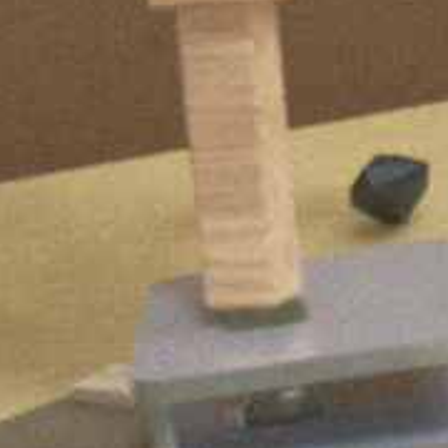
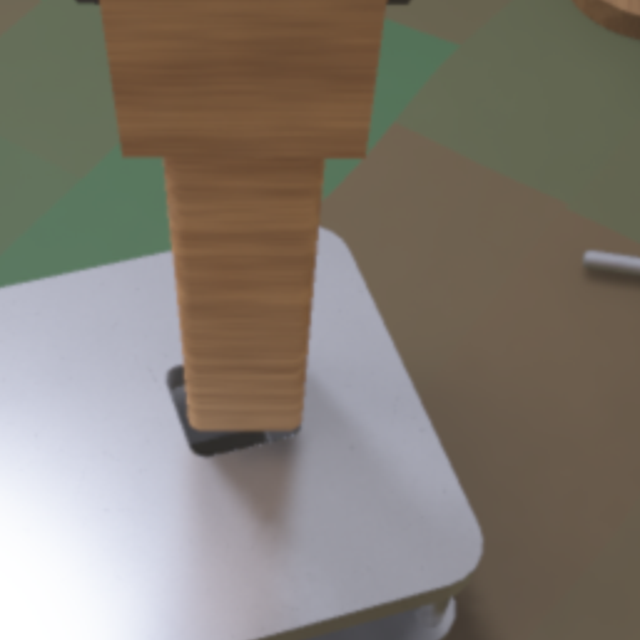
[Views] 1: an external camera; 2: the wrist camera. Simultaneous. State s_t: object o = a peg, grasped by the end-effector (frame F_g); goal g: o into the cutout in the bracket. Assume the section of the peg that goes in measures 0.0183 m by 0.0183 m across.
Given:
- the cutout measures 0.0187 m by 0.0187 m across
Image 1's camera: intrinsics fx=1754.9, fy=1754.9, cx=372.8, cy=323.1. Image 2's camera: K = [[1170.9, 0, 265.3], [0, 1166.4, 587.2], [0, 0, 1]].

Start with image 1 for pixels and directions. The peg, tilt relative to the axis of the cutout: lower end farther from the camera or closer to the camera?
Closer
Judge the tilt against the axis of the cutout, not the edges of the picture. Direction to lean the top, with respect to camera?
Toward the camera.
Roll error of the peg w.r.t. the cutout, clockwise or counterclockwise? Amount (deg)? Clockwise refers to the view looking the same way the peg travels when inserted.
17° clockwise
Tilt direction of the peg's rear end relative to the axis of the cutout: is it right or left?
Right
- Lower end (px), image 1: (254, 299)
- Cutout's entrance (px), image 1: (265, 314)
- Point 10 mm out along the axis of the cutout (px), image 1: (259, 273)
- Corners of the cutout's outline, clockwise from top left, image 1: (226, 308), (305, 296), (306, 321), (224, 333)
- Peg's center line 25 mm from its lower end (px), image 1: (243, 191)
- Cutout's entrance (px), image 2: (233, 400)
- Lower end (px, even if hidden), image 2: (245, 383)
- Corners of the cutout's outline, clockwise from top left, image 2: (163, 370), (268, 345), (304, 432), (195, 459)
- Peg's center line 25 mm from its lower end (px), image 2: (245, 294)
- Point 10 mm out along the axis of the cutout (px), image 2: (234, 363)
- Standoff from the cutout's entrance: 0.0040 m
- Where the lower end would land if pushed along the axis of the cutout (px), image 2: (244, 398)
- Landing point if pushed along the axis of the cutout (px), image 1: (257, 315)
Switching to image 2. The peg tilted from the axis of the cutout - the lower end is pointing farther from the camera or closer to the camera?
Farther
